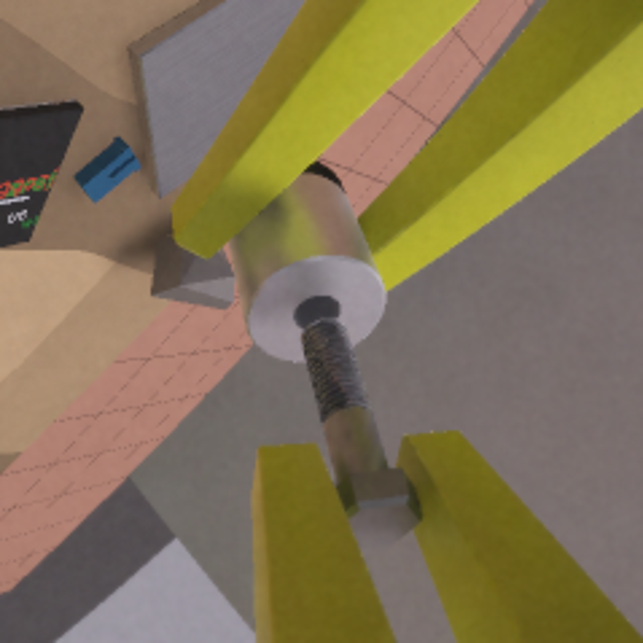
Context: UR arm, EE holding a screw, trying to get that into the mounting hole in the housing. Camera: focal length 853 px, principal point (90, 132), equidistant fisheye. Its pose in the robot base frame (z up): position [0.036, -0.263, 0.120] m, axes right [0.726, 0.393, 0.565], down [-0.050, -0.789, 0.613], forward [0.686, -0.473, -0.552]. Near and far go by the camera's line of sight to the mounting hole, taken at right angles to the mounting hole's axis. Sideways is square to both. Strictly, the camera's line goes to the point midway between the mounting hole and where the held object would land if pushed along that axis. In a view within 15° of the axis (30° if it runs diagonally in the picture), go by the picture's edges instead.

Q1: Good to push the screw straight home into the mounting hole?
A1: Yes. It's lined up and straight, so push it straight in.
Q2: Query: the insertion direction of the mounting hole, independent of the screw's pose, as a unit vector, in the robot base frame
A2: [0.61, 0.00, -0.79]
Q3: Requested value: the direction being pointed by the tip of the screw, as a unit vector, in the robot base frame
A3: [0.62, 0.00, -0.79]
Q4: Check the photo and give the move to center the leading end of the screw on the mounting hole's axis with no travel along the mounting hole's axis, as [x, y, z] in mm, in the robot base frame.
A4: [0.0, 0.0, 0.0]
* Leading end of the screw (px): (323, 334)
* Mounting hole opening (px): (317, 313)
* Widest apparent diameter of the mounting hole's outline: 49 px
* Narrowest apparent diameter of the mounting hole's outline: 34 px
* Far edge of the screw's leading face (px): (327, 349)
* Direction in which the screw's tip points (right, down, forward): [0.00, -0.51, 0.86]
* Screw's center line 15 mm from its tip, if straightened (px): (350, 427)
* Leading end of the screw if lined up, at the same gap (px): (323, 334)
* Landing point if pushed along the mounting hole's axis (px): (317, 313)
